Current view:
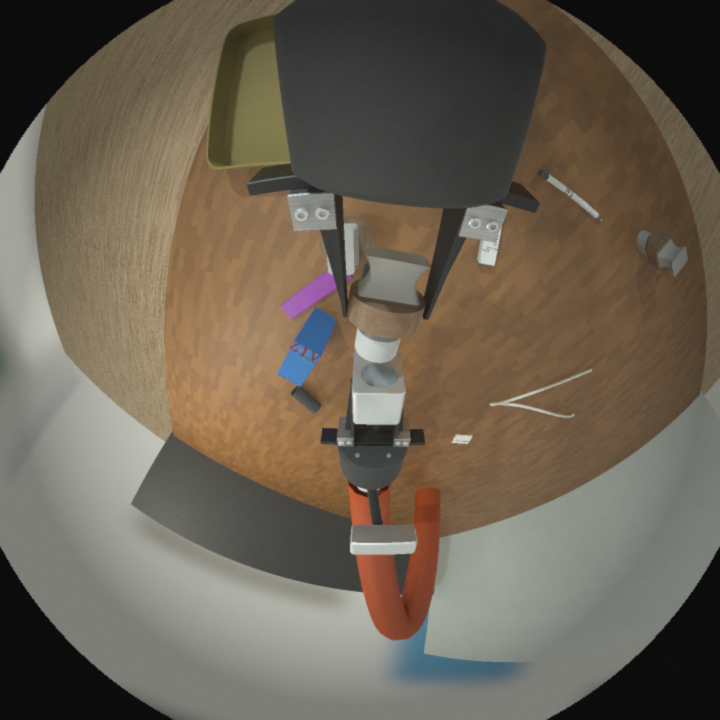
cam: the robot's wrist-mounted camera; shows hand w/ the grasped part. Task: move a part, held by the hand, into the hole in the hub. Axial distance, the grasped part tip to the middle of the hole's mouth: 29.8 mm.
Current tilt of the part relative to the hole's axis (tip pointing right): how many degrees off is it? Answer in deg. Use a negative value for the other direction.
-8.2

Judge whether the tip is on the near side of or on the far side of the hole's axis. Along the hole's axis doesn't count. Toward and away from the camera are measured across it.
near side

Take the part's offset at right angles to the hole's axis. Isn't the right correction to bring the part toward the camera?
No
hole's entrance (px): (379,374)
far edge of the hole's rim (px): (380,361)
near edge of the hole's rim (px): (379,387)
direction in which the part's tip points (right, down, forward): [-0.15, 0.74, 0.66]
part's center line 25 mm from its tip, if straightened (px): (376,318)
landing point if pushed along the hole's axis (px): (373,378)
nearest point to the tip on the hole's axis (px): (382,344)
